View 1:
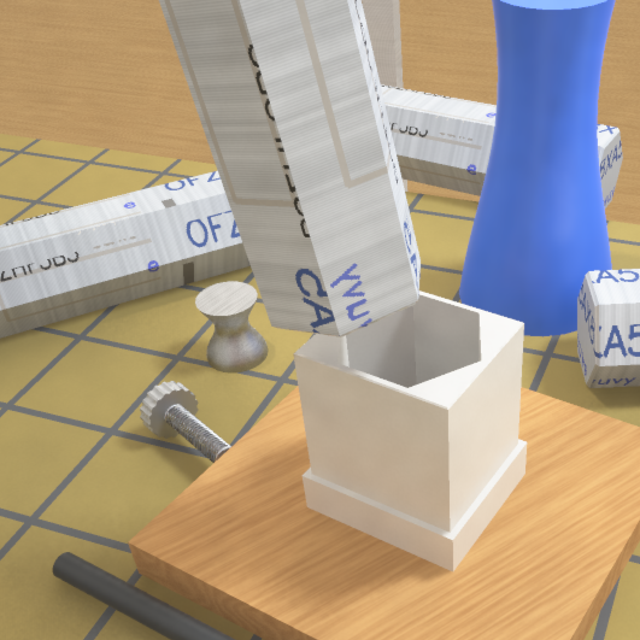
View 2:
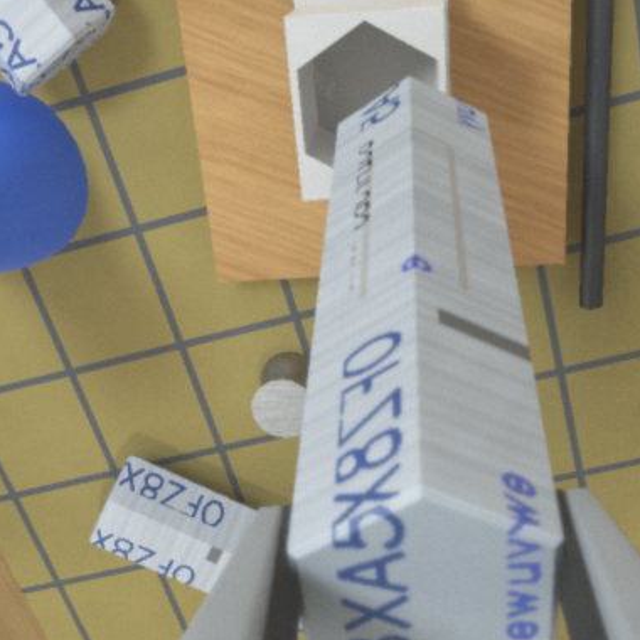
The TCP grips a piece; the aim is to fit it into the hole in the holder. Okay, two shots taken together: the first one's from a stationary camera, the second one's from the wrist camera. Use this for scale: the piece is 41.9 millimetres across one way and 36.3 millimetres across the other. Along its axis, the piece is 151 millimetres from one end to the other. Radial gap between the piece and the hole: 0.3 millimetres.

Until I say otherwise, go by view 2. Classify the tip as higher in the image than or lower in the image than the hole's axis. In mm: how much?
9.5 mm lower
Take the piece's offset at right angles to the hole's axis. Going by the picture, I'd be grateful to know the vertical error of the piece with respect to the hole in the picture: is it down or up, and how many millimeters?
Down, 9.5 mm
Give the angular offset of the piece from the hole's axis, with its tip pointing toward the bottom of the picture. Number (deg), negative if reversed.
-12
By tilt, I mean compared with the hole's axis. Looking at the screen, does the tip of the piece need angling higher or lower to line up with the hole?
Lower
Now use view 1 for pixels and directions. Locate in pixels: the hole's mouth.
[410, 337]
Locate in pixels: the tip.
[349, 297]
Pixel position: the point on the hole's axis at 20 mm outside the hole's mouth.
[407, 271]
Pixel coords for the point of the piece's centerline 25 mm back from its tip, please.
[322, 203]
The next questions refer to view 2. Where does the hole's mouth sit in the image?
[370, 108]
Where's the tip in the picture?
[414, 158]
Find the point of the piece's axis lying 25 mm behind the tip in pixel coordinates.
[415, 201]
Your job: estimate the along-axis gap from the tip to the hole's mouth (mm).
15.6
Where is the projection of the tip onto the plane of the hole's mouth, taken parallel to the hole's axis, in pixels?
[414, 146]
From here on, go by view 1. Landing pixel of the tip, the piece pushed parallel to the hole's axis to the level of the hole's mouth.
[354, 347]
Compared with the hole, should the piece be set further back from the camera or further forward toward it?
Further back
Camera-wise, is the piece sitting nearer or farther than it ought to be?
nearer
